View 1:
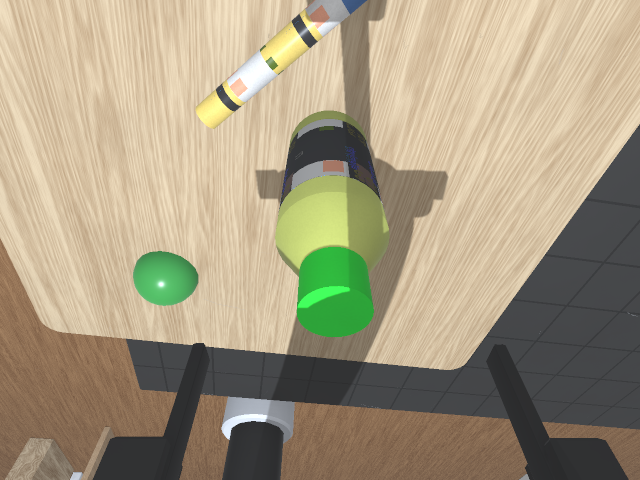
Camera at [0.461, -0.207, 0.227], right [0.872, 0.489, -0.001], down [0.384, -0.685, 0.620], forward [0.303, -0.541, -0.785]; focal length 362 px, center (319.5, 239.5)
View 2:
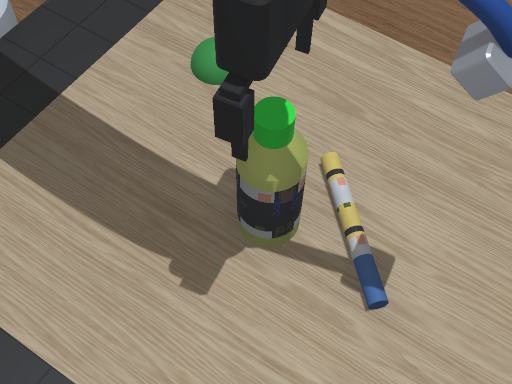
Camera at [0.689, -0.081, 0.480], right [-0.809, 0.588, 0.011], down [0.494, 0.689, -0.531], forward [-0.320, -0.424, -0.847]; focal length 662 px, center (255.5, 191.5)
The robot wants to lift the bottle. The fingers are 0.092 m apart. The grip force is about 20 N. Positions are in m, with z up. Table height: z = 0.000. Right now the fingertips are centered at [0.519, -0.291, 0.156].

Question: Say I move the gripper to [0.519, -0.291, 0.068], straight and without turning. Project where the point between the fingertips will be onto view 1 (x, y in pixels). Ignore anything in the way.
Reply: [338, 204]

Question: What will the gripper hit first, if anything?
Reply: The bottle

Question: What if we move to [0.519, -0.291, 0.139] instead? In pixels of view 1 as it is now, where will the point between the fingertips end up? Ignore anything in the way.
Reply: [345, 310]

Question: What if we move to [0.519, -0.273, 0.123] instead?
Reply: [369, 247]

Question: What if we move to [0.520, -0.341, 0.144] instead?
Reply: [287, 386]

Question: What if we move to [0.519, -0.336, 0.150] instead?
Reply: [289, 393]

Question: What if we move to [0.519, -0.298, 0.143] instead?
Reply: [336, 330]

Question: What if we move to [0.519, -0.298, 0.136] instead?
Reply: [335, 314]

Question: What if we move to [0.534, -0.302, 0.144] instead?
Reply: [365, 348]

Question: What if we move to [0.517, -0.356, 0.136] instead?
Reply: [269, 384]
